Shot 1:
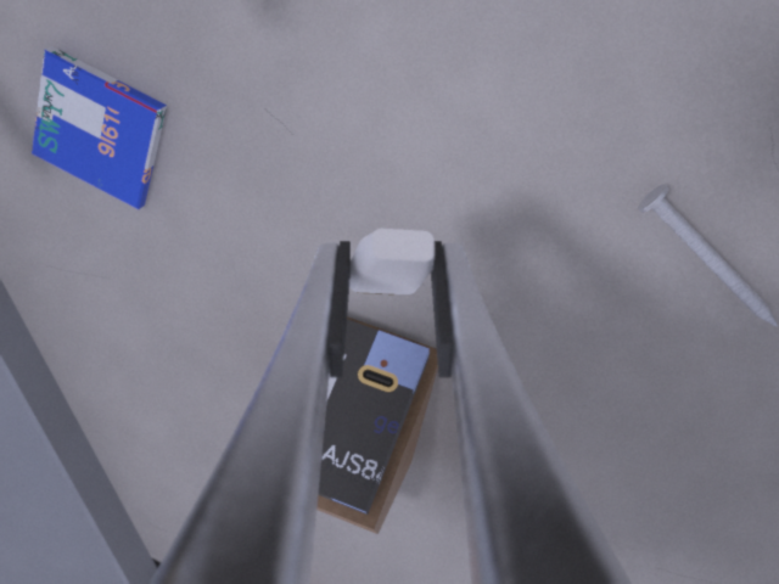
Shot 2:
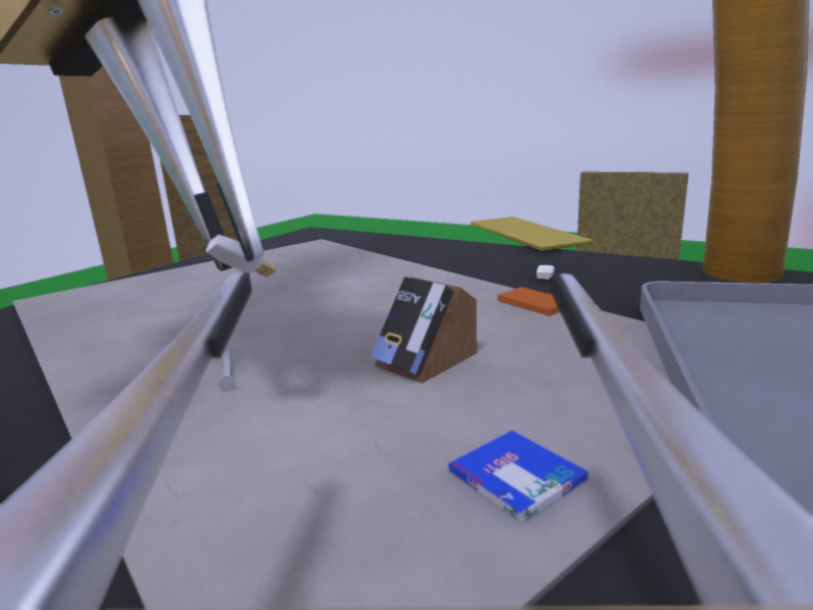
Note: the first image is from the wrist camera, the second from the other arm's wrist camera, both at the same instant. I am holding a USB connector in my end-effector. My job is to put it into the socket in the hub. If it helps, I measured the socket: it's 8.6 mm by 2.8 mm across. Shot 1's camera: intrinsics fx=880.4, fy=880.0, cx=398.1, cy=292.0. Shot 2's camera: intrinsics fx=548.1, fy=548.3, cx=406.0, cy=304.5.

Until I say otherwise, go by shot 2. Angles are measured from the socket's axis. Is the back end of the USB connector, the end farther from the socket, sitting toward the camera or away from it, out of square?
Away from it
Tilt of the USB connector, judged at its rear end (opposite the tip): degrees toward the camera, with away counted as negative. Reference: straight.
-14.0°
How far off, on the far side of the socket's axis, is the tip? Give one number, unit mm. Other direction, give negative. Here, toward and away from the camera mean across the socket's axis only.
5.2
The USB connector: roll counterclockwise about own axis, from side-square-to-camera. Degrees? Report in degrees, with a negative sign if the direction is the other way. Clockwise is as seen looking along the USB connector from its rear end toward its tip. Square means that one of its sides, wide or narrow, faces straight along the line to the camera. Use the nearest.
28.6
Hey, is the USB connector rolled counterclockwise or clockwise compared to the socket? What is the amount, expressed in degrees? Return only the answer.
21.7° counterclockwise
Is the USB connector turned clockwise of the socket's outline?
No.
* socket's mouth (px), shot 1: (378, 378)
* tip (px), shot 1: (375, 287)
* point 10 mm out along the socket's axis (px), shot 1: (375, 368)
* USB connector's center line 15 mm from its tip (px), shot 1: (391, 263)
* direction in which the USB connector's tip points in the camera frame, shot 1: [-0.19, 0.25, 0.95]
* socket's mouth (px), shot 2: (393, 338)
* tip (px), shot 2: (271, 272)
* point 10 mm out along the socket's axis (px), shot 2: (380, 332)
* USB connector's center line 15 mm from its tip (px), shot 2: (237, 255)
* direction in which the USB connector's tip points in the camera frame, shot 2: [0.74, 0.40, 0.55]
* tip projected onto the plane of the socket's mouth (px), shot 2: (386, 335)
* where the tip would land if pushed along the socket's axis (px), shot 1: (395, 387)
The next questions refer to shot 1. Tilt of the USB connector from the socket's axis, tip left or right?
left
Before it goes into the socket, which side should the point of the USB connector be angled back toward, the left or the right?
It should be angled back toward the right.
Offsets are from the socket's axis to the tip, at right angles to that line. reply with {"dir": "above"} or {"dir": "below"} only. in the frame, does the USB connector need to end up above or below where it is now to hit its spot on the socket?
{"dir": "above"}
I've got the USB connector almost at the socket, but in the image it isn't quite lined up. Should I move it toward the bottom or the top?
top
